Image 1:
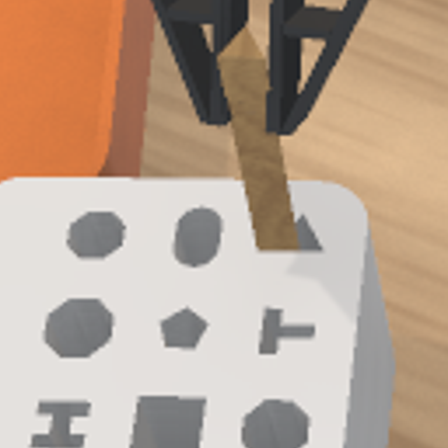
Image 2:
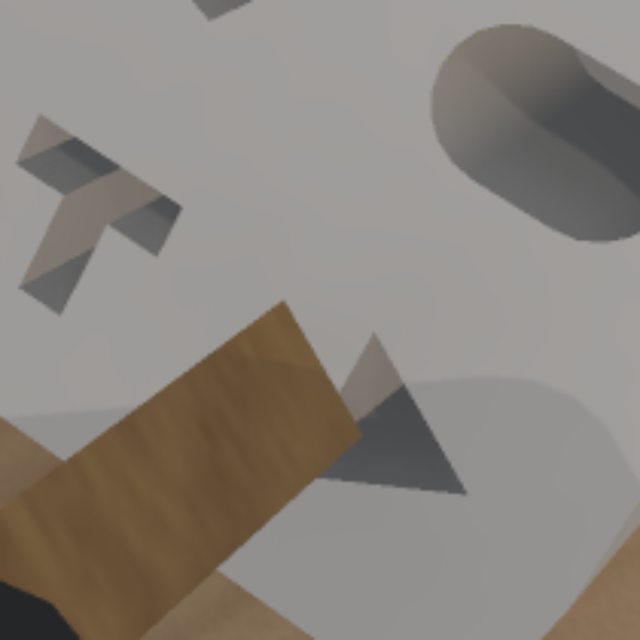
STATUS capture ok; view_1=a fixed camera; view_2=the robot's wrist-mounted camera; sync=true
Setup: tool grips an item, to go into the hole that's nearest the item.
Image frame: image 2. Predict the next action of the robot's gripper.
Shift the item 2.6 mm to the right and 3.7 mm toward the bottom of the picture. Then slide it straight in.
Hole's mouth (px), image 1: [299, 238]
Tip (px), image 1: [280, 241]
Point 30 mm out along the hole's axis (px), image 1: [277, 142]
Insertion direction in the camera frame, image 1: [0.03, 0.60, 0.80]
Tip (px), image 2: [289, 383]
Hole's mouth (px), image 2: [377, 434]
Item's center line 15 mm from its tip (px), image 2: [157, 490]
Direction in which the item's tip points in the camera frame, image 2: [0.52, -0.24, 0.82]
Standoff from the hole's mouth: 5.3 mm
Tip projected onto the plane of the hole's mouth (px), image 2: [329, 353]
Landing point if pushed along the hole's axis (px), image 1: [284, 257]
